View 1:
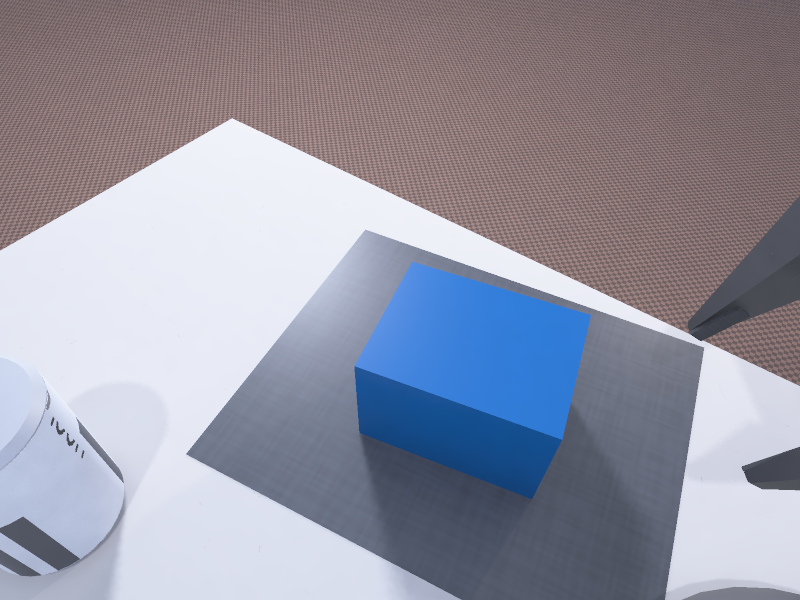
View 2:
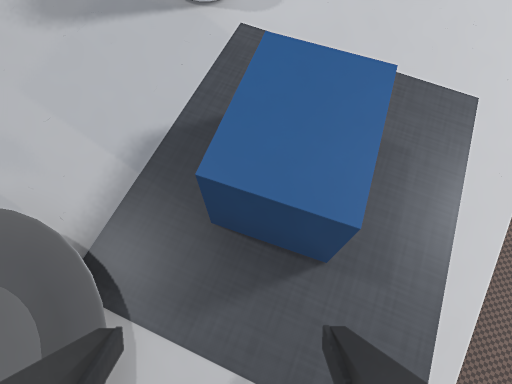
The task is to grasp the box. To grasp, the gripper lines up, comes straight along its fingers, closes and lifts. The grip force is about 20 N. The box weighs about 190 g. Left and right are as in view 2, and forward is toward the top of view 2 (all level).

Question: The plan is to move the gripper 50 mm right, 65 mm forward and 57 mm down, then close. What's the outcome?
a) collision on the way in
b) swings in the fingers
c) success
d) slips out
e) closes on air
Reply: a

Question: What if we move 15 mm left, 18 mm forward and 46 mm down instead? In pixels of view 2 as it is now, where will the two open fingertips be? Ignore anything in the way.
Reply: (131, 301) and (273, 300)

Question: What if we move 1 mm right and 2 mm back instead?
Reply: (124, 344) and (324, 342)

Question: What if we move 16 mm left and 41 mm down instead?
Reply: (120, 338) and (272, 337)

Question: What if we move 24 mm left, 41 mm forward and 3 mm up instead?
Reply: (80, 230) and (258, 230)

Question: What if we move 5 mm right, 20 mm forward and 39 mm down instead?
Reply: (167, 294) and (312, 293)

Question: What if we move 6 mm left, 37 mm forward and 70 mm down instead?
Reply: (164, 273) and (285, 272)

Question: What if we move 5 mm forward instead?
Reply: (125, 323) and (320, 322)

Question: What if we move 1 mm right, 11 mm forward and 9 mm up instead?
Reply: (121, 305) and (325, 304)
